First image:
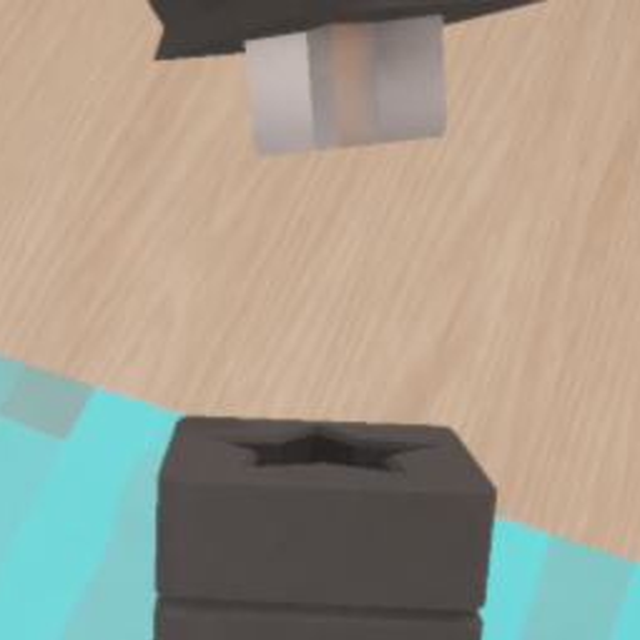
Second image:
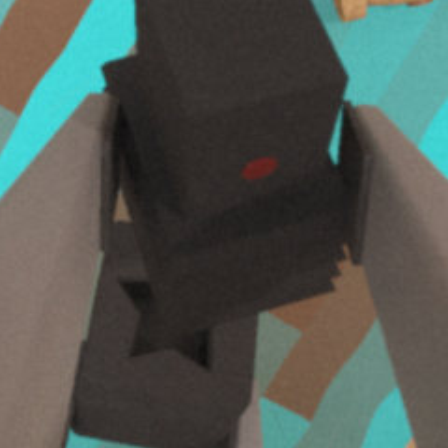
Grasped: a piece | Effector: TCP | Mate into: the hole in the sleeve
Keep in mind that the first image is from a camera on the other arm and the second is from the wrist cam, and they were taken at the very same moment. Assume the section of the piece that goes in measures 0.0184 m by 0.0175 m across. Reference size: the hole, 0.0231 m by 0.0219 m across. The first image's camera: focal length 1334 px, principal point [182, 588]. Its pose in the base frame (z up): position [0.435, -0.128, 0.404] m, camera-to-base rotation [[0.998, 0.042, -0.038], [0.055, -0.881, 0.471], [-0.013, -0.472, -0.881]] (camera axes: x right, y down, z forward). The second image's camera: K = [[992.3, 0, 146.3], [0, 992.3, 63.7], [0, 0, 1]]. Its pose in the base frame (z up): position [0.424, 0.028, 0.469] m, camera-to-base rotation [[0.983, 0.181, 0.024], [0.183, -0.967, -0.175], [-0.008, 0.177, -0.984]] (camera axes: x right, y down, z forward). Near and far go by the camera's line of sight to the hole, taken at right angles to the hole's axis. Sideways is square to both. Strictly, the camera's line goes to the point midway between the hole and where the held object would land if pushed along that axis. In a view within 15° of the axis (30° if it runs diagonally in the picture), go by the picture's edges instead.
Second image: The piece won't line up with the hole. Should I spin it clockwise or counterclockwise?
Spin it 25° clockwise.
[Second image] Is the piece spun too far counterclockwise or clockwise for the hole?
Counterclockwise
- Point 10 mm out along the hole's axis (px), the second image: [185, 291]
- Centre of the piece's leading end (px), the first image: [353, 146]
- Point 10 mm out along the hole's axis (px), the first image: [326, 350]
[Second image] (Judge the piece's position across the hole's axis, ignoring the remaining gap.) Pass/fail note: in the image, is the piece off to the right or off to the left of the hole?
Off to the right
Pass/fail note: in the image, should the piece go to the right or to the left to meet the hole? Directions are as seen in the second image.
To the left
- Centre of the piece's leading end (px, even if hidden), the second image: [213, 242]
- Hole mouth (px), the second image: [177, 310]
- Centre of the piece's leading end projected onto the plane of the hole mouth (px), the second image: [186, 304]
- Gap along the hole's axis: 29.5 mm
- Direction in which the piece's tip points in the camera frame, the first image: [0.11, 0.95, 0.30]
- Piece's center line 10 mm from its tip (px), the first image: [346, 36]
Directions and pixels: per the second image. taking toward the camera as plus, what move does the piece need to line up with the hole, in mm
+1.9 mm
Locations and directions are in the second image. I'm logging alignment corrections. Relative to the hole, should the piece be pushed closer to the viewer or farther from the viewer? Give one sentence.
It should be pushed closer to the viewer.
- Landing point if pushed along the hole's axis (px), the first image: [334, 445]
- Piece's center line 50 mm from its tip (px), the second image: [230, 78]
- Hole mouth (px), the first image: [320, 448]
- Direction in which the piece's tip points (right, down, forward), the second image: [0.01, 0.56, 0.83]
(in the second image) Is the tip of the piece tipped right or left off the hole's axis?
Right
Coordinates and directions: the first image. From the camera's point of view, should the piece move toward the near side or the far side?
Toward the near side.
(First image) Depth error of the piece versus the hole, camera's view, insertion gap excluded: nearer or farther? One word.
farther
